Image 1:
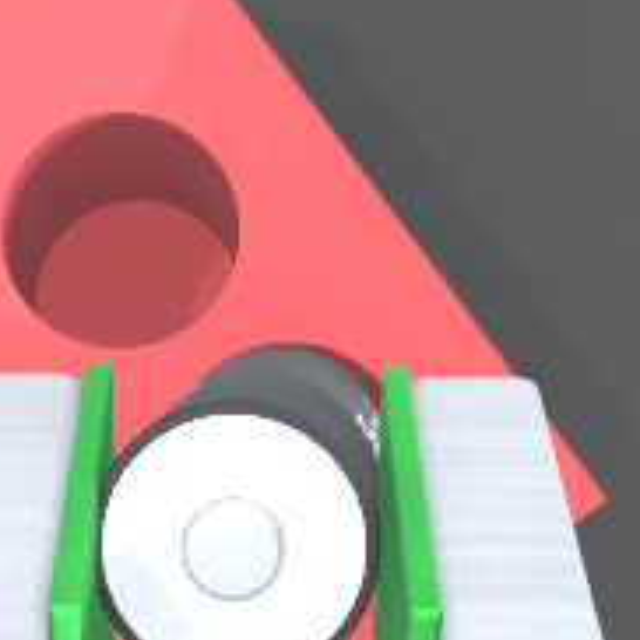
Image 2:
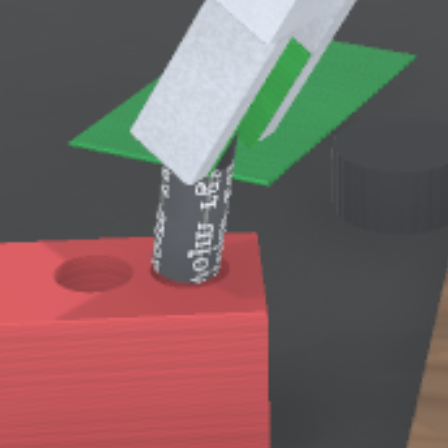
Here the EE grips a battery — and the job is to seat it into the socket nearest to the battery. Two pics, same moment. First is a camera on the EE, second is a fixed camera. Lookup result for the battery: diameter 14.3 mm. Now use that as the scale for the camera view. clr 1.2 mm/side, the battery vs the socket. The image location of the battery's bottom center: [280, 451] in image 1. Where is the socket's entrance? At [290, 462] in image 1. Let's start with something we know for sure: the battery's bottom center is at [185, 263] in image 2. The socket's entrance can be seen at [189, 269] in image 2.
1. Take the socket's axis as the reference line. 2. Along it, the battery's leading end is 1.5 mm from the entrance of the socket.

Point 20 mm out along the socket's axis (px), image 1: [296, 428]
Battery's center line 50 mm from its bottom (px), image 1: [233, 547]
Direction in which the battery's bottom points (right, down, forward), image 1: [0.06, -0.10, 0.99]
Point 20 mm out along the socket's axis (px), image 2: [187, 182]
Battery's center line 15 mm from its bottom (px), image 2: [193, 205]
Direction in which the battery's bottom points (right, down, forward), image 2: [-0.13, 0.86, 0.49]
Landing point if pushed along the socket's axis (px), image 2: [185, 269]
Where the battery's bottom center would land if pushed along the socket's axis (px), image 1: [280, 454]
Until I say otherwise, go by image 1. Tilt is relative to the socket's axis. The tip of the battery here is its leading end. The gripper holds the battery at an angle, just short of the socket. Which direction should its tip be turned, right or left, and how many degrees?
Left, 3.5 degrees
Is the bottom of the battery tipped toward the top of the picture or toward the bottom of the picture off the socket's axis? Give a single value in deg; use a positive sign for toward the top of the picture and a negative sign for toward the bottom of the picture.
11.3
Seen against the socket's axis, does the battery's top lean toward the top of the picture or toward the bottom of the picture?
Down
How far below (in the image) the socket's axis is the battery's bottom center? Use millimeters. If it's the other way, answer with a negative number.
-0.5
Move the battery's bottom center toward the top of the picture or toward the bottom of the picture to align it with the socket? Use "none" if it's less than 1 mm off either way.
none
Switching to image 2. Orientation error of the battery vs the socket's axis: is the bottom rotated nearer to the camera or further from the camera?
Further
